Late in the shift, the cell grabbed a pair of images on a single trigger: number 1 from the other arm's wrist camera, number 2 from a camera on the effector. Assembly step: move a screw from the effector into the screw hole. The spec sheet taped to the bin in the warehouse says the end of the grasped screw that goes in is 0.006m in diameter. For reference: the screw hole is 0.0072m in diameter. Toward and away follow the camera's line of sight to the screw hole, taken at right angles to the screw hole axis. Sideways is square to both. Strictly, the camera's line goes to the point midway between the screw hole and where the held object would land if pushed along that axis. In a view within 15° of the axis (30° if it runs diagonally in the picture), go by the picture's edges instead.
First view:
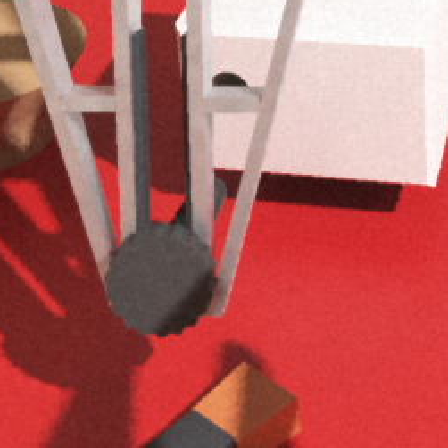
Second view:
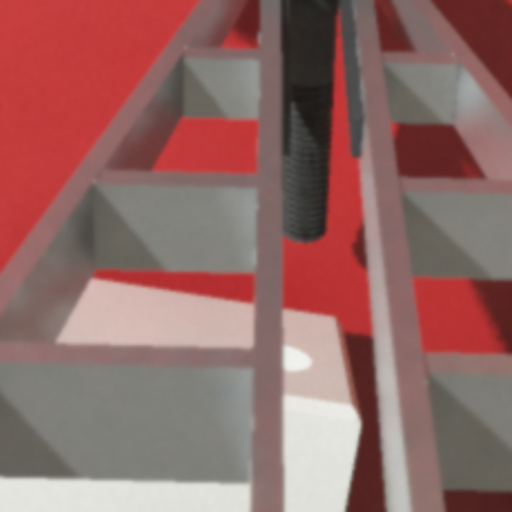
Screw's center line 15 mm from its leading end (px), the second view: (307, 125)
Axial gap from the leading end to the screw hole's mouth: 11.5 mm
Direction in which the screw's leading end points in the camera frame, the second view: [-0.02, 0.90, 0.44]
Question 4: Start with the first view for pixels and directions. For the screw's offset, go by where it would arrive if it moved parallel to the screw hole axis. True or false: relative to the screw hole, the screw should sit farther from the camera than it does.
False
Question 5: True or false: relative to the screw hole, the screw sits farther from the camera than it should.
True
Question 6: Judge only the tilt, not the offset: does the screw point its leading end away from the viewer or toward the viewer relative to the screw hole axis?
Away
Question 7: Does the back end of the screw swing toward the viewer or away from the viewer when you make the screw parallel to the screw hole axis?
Away
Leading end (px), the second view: (303, 229)
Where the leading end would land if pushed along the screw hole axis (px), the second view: (287, 318)
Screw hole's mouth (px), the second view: (280, 356)
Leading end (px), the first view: (209, 192)
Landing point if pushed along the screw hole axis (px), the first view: (228, 153)
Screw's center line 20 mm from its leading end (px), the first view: (187, 231)
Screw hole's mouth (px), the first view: (229, 91)
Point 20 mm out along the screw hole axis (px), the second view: (310, 190)
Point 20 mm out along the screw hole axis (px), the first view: (193, 157)
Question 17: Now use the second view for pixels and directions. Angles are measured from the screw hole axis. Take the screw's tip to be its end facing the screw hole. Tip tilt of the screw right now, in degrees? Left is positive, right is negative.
-6°
